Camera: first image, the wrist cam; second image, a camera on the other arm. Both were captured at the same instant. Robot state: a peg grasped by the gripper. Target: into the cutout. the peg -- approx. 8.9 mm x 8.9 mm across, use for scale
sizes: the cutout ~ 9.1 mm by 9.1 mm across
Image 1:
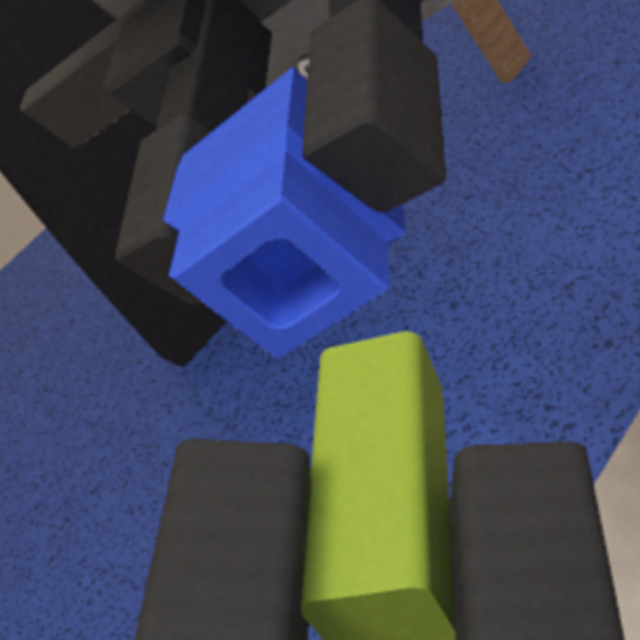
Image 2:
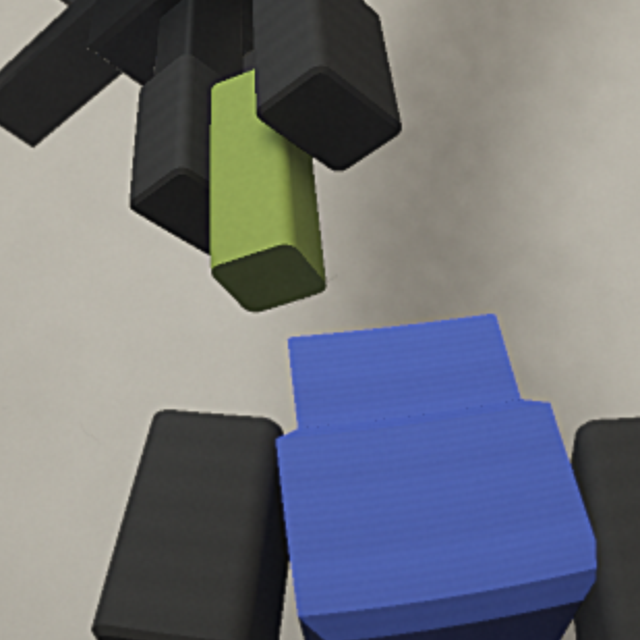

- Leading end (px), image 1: [382, 375]
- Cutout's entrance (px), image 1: [278, 285]
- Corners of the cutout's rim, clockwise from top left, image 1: [214, 281], [279, 235], [343, 289], [278, 331]
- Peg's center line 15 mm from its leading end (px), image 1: [381, 513]
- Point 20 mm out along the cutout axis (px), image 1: [266, 437]
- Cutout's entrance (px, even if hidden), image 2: [390, 378]
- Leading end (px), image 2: [269, 280]
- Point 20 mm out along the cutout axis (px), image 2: [357, 201]
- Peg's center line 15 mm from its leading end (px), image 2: [262, 165]
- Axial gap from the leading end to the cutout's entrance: 15.1 mm
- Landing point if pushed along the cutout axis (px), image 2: [283, 416]
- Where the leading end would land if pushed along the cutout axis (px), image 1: [377, 266]
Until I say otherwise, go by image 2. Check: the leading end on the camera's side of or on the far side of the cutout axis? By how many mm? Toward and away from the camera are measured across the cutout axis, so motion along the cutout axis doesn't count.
4.2 mm to the far side
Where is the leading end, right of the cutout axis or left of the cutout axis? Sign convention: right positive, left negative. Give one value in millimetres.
-9.2
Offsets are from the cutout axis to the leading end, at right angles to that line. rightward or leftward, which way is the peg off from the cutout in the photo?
leftward
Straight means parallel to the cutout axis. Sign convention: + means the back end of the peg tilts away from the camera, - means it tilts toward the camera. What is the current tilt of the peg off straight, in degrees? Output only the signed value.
-2
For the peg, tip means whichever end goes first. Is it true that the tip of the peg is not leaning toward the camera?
Yes
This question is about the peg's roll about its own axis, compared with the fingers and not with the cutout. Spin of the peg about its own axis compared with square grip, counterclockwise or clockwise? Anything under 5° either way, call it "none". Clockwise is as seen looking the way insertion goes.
Counterclockwise
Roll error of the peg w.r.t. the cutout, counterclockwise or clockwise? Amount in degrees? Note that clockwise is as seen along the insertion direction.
23° clockwise
